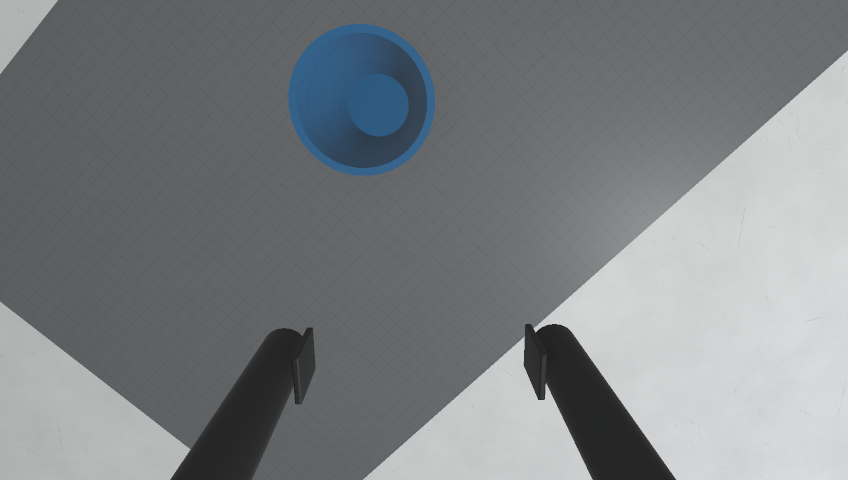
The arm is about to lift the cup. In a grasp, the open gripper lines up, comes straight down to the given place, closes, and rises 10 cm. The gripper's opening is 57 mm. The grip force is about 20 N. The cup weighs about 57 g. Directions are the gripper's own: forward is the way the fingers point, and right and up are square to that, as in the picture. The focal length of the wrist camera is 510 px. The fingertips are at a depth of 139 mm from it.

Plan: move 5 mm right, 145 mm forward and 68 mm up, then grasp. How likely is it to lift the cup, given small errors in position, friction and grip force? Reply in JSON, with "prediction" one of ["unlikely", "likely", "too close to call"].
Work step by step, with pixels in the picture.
Open fingertips: (371, 100) and (482, 99)
Their height above the table: 61 mm
Way in: clear.
The fingers overlap it by 43 mm from their tips.
Width at the pads: 7 mm
Once gripped, the pads press on it about 5° from head-on.
Weight: about 57 g
Center of mass: (372, 104), 28 mm horizontally from the middle of where it's gripped
The pads can hold that.
Answer: {"prediction": "likely"}

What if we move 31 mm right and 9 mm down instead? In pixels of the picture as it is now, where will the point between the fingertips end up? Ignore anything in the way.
(532, 375)

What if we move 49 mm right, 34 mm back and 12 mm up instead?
(660, 363)

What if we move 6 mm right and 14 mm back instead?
(445, 370)

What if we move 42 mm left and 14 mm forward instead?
(279, 326)

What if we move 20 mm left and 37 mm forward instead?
(360, 299)

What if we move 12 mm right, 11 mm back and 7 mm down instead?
(469, 389)

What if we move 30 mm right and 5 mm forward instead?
(527, 337)

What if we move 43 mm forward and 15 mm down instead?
(419, 332)
